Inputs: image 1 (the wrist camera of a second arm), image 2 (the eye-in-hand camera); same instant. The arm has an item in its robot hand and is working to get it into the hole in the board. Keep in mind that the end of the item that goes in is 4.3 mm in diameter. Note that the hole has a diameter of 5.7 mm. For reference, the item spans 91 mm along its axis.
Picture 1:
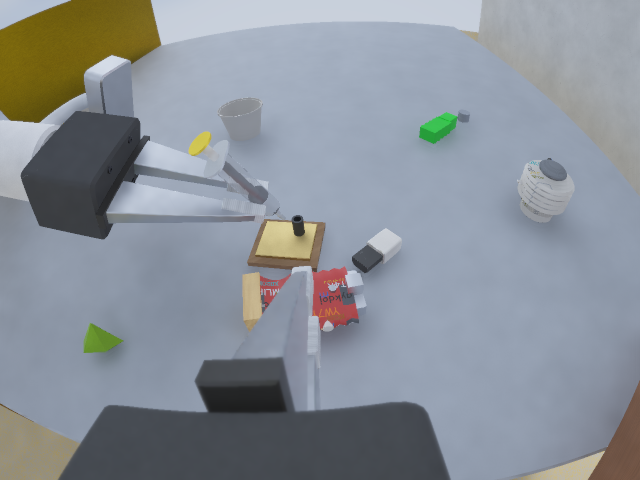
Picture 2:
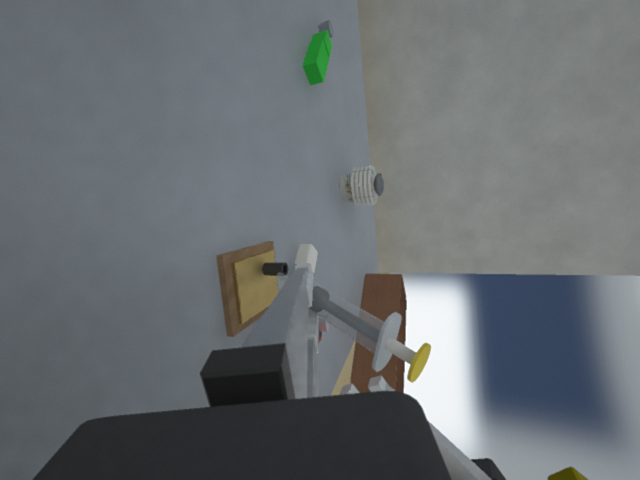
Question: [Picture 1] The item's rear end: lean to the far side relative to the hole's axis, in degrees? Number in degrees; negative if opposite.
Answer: -9.5
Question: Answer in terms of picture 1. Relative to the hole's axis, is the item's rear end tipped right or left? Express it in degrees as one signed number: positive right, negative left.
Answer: -25.7
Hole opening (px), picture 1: (297, 218)
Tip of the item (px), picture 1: (284, 218)
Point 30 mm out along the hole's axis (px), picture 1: (292, 187)
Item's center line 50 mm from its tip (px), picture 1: (242, 181)
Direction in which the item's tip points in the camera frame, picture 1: [0.45, 0.43, 0.78]
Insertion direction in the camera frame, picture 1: [0.06, 0.68, 0.73]
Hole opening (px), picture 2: (285, 269)
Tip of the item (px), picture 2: (278, 275)
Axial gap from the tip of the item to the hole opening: 1.0 mm
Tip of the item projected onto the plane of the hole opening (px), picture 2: (277, 275)
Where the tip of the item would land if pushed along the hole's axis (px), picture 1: (284, 219)
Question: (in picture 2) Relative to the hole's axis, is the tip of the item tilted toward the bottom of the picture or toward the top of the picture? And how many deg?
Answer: Up, 21.4 degrees
